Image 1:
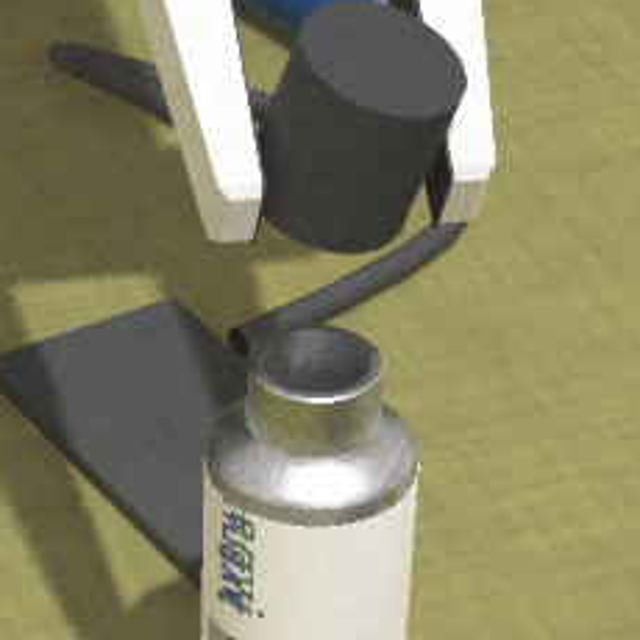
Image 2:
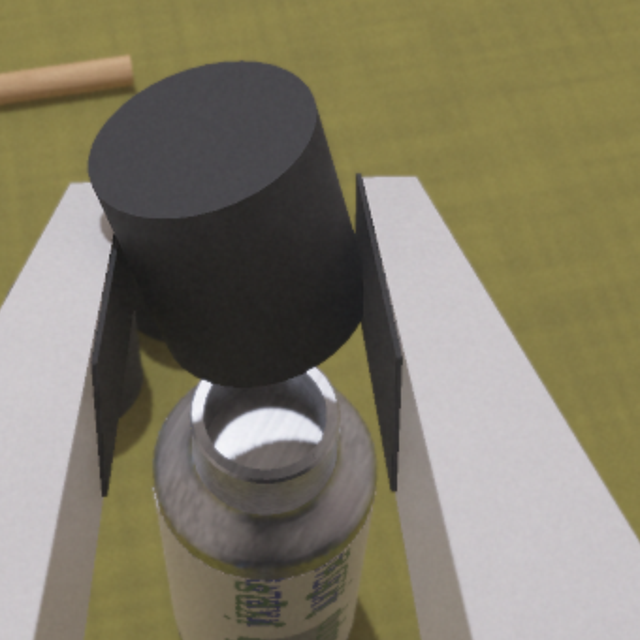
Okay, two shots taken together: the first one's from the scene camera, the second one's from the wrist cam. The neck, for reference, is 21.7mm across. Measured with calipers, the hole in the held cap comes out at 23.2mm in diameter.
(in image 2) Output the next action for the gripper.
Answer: Tilt the held cap's rear end 15° right and 12° towards the camera, pivoting on its leading end. Move the held cap 1 mm away from the camera. Then push it straight on.
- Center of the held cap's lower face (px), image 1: [322, 196]
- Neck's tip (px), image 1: [316, 360]
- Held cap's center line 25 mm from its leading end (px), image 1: [377, 73]
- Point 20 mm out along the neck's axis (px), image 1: [321, 254]
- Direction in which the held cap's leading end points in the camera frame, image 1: [-0.28, 0.64, 0.71]
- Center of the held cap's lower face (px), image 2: [265, 305]
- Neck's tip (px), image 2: [264, 412]
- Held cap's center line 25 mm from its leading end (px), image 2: [208, 155]
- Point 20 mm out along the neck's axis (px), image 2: [265, 341]
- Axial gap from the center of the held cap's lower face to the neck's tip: 30 mm
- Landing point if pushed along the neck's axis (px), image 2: [264, 417]
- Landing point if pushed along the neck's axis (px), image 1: [315, 357]
